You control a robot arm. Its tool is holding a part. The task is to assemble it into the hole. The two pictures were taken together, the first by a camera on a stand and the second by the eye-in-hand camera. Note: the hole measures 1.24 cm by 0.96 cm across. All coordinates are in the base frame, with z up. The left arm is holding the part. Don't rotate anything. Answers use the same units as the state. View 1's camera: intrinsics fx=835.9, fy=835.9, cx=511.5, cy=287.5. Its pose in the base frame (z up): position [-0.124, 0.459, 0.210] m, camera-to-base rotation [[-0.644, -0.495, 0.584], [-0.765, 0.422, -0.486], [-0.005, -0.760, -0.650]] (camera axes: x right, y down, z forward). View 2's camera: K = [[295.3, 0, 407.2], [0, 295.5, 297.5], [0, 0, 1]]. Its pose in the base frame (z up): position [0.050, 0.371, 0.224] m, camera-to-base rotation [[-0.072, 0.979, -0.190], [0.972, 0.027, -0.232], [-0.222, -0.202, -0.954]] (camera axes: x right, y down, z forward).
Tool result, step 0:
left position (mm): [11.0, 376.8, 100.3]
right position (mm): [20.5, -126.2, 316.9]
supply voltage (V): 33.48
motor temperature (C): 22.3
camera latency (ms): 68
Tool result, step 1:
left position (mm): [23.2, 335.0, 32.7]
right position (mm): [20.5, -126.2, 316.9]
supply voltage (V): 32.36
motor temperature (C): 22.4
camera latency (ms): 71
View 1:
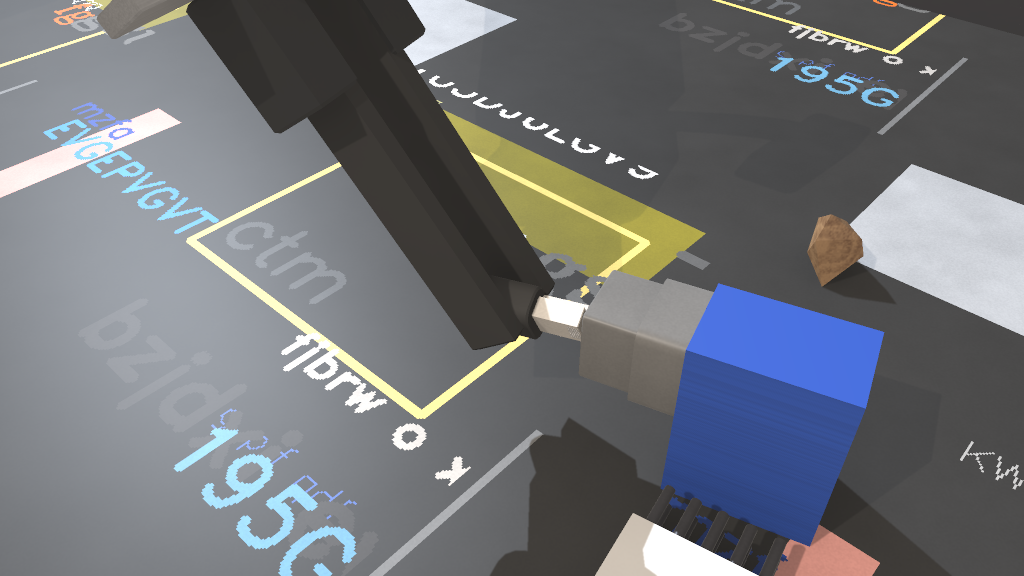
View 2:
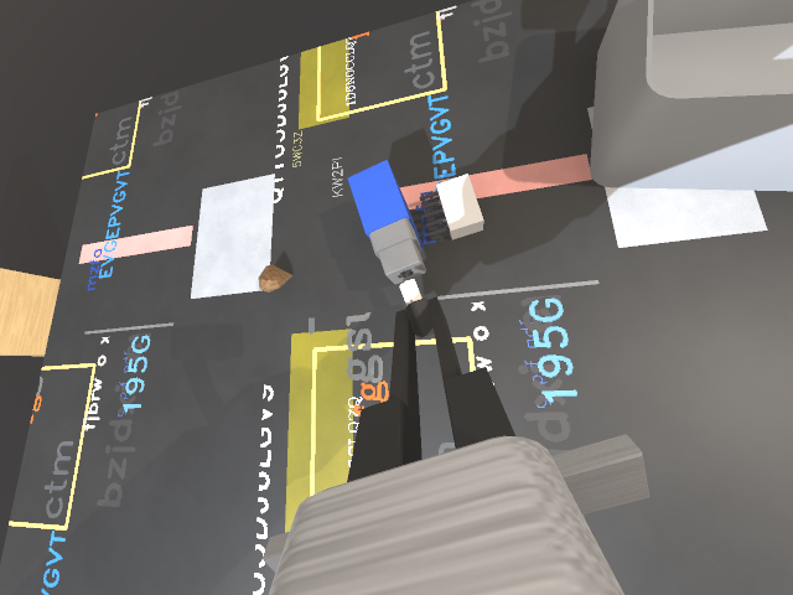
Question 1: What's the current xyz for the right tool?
[20.5, -126.2, 316.9]
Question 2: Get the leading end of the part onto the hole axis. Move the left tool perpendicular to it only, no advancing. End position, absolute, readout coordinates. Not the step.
[22.3, 337.2, 37.5]
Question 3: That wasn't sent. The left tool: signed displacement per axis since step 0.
[12.2, -41.8, -67.6]
